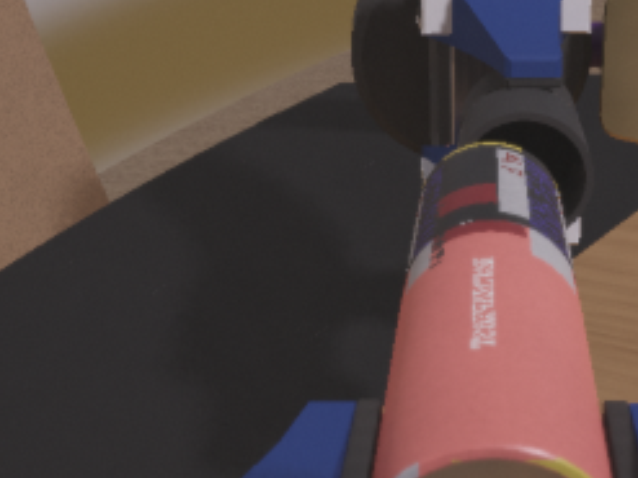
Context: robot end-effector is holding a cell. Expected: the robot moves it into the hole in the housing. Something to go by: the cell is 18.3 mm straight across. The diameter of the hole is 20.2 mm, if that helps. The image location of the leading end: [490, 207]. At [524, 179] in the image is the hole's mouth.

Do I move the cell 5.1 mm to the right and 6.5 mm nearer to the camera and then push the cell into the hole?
Not yet. That move goes the wrong way. Move the cell 5.1 mm to the right and 6.5 mm further from the camera. Then push it straight in.
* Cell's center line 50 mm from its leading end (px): [491, 428]
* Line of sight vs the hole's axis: 19°
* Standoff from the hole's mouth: 29.7 mm
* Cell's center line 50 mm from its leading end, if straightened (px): [486, 421]
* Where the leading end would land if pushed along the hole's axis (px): [491, 142]
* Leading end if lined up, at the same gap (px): [530, 250]
